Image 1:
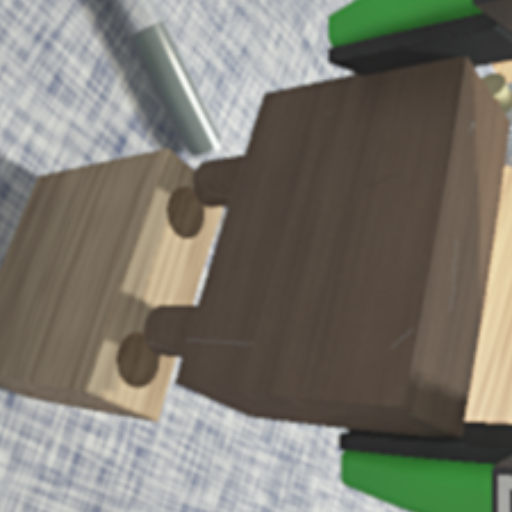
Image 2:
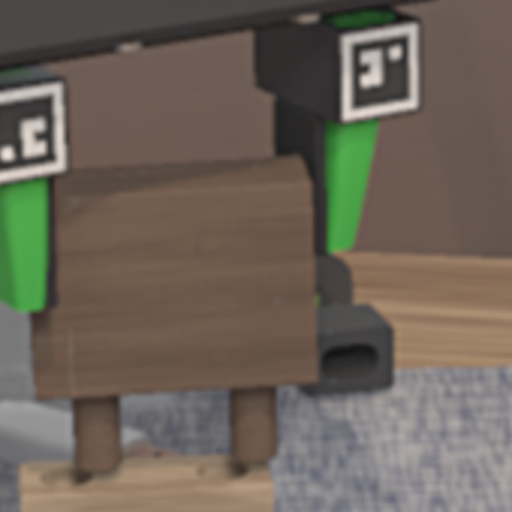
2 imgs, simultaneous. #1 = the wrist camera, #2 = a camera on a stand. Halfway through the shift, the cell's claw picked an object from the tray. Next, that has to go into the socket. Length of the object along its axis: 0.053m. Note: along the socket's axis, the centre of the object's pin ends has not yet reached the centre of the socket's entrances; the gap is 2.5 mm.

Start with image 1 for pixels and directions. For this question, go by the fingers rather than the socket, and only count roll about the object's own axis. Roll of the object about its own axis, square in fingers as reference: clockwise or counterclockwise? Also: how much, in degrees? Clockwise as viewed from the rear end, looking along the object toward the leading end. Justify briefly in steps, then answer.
Across its leading end, its midline runs from (154, 353) to (214, 164)
Square in the fingers, that would run from (186, 359) to (184, 150)
So it's rolled about 24° clockwise
Answer: 24° clockwise

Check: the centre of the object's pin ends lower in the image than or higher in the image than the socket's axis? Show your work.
Leading end at (184, 254), socket at (162, 283)
Gap along the axis ≈ 2.5 mm
Pushed straight in, it lands at (174, 255)
Its miss has a component of 27.9 px up in the image
Scale that way ≈ 5.77 px/mm
Offset = 27.9 / 5.77 = 4.8 mm
Answer: higher

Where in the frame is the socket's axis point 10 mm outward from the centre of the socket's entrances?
(203, 282)

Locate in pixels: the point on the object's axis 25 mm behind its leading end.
(298, 249)

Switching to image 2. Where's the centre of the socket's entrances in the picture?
(144, 474)

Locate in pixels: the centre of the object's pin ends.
(176, 460)

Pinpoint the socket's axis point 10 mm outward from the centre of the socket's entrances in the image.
(143, 421)

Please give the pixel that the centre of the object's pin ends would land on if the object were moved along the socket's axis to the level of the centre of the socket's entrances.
(177, 473)
